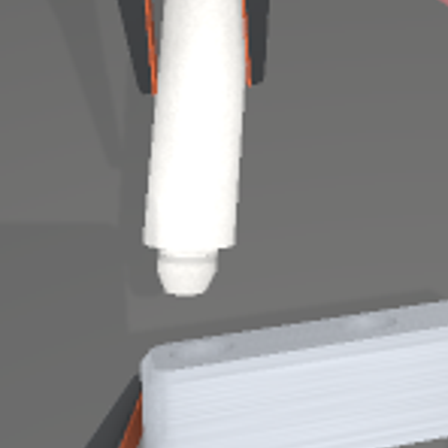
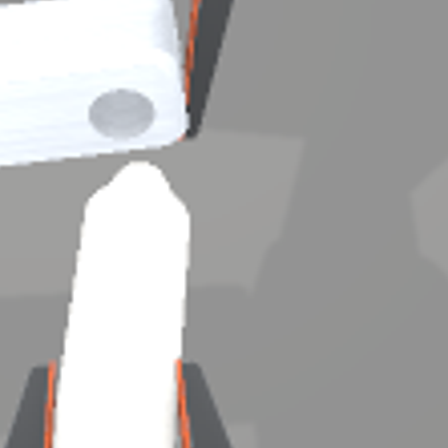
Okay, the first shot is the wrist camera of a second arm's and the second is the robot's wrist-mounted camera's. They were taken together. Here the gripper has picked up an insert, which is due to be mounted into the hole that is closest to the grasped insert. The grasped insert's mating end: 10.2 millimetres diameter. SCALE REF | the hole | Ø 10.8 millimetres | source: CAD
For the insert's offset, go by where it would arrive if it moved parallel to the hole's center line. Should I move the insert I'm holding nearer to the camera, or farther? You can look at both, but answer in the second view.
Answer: I should move it nearer.
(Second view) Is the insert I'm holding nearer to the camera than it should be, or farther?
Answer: It's farther than it should be.
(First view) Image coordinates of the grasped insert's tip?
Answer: (185, 290)
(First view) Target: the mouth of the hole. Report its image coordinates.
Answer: (202, 349)
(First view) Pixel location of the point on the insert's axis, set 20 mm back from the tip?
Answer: (194, 170)
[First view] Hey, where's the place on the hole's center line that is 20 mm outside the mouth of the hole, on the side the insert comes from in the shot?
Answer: (196, 224)
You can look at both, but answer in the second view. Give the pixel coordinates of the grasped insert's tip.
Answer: (141, 178)
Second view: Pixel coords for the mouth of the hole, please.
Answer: (121, 114)
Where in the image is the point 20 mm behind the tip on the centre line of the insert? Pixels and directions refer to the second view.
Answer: (129, 288)
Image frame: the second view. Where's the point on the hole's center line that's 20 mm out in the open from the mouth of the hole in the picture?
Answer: (125, 216)
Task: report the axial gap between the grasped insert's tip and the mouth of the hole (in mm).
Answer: 8.6
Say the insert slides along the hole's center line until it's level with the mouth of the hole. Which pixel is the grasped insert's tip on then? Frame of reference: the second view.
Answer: (139, 136)
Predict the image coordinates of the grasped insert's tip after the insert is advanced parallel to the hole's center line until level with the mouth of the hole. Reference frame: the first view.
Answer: (187, 344)
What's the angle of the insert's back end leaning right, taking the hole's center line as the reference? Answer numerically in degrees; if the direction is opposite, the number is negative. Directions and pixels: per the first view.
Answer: 7
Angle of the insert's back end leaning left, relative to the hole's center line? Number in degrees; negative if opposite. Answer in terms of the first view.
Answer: -7
